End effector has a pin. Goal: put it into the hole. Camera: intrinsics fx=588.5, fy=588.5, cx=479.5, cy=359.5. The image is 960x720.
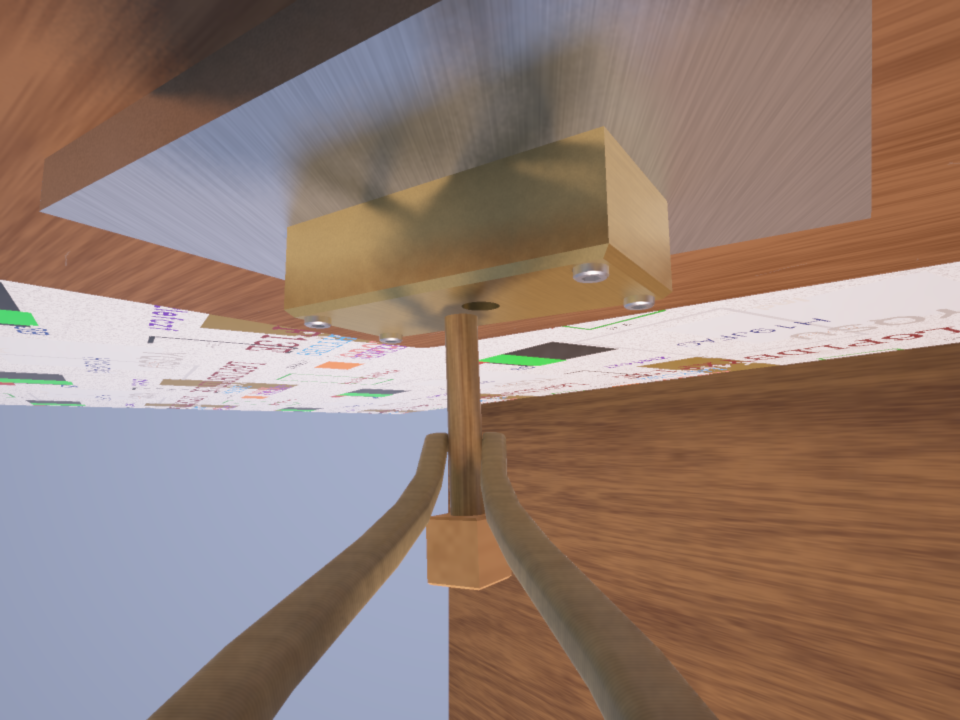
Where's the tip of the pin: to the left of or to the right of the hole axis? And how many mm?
Left, 4.3 mm
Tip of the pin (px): (460, 317)
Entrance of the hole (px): (480, 306)
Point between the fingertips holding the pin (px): (465, 438)
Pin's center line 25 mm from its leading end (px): (464, 433)
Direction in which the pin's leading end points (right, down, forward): [-0.04, -0.99, 0.15]
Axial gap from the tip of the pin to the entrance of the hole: 2.4 mm
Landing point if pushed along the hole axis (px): (460, 306)
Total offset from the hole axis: 4.3 mm
